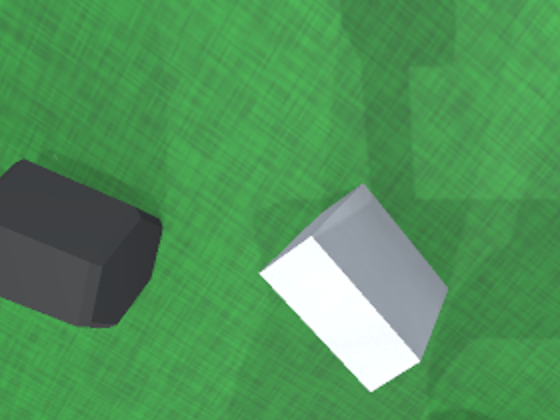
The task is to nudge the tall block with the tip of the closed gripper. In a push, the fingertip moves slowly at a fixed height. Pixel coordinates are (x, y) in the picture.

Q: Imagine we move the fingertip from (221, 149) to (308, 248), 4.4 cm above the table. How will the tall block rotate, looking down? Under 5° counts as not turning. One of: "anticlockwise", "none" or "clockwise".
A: none
